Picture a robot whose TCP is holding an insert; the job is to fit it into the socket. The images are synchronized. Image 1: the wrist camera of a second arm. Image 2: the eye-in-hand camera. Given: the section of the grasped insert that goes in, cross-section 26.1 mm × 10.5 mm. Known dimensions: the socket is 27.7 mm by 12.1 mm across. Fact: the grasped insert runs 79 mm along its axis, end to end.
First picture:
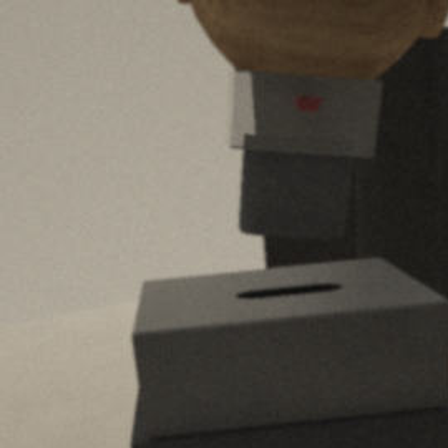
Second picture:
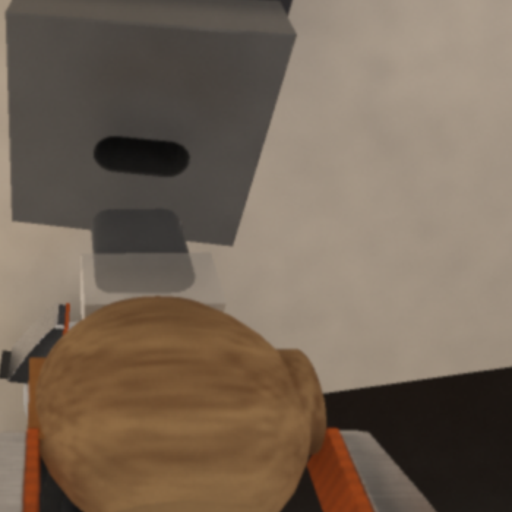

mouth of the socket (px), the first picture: [289, 290]
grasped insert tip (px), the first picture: [291, 234]
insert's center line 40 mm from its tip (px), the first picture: [306, 52]
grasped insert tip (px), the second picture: [135, 221]
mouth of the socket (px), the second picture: [141, 156]
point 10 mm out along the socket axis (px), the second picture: [140, 176]
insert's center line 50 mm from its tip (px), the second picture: [161, 377]
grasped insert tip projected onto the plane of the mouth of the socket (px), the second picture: [136, 188]
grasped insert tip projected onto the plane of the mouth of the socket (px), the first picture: [295, 299]
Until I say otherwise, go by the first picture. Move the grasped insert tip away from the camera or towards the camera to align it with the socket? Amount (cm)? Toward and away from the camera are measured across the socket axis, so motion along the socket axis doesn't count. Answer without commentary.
away, 1.21 cm
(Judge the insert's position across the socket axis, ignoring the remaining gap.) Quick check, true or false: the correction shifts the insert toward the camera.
False
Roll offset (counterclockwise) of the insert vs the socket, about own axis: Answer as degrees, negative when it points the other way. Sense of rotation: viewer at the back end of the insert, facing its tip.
2
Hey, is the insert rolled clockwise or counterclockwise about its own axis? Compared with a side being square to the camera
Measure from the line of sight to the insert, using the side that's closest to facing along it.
counterclockwise
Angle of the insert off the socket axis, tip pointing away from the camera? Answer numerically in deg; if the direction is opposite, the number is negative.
1
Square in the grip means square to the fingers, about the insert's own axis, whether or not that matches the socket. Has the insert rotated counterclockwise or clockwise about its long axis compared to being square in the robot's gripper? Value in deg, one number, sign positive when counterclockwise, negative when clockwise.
0
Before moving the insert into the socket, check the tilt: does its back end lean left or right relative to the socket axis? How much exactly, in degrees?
right, 9°
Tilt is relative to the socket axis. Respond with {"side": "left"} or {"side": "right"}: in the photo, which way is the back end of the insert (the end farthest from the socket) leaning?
{"side": "right"}
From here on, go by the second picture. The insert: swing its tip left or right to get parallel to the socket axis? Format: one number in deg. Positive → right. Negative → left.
8
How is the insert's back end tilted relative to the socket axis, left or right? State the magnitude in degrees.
right, 8°
